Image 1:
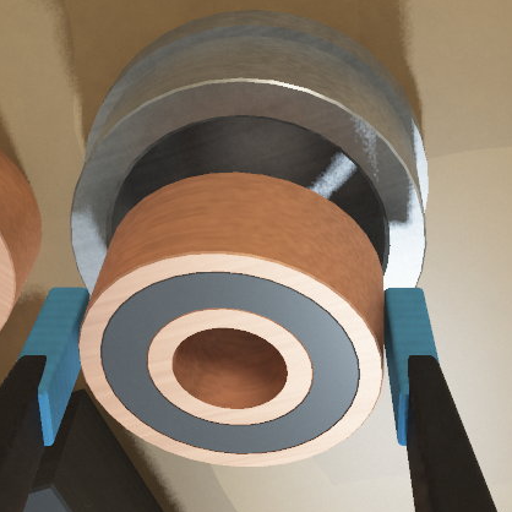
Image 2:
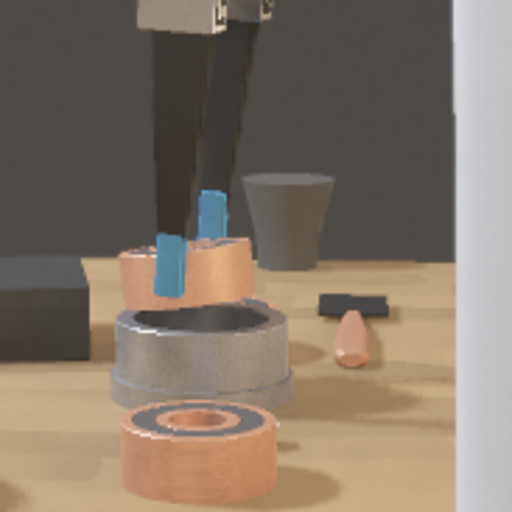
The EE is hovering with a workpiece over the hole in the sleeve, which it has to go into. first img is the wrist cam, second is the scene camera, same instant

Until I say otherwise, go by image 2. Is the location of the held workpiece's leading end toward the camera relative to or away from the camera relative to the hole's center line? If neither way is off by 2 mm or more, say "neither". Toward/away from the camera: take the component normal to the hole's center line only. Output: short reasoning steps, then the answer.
Image 2: leading end at [190, 299], hole at [201, 317]
Image 1: leading end at [244, 285], hole at [247, 244]
Let g be the gap along the axis, d the offset away from image 2's camera, and s the offset to the right in image 2
s ≈ -4.1 mm
In image 2 it looks 6.1 mm out along the axis: 0.98 g + 0.2 d = 6.1
In image 1 it looks 0.5 mm across the axis (right is positive): -0.91 d - 0.41 s = 0.5
Solving: g = 6.0 mm, d = 1.3 mm
Answer: neither
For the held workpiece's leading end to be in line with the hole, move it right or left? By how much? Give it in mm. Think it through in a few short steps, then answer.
Leading end at [190, 299], hole at [201, 317]
Gap along the axis ≈ 6.0 mm
Pushed straight in, it lands at [190, 316]
Its miss has a component of 11.5 px left
Scale that way ≈ 2.83 px/mm
Offset = 11.5 / 2.83 = 4.1 mm
Answer: right, 4.1 mm
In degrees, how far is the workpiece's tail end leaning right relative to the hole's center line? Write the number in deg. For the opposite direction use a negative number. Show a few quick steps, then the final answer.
Leading end at [190, 299]
10 mm back along its center line: [186, 271]
If it were straight, that would be at [190, 272]
The difference has a component of 3.4 px left
At about 2.83 px/mm, that's 3.4 / 2.83 = 1.2 mm
Its tail end leans asin(1.2 / 10) = 7° that way, so its leading end points right
Answer: -7
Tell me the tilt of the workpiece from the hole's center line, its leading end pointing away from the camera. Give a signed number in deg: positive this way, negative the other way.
-5
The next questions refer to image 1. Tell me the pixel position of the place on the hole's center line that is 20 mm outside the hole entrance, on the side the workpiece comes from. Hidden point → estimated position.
[237, 314]
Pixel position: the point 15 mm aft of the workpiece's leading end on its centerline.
[233, 350]
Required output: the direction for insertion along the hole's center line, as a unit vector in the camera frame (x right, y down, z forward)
[0.03, -0.46, 0.89]
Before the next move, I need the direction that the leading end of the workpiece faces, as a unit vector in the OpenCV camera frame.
[0.07, -0.58, 0.81]
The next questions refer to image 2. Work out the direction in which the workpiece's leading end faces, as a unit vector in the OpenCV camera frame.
[0.12, 0.99, 0.10]
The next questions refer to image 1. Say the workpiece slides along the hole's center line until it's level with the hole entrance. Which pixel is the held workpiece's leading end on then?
[247, 265]
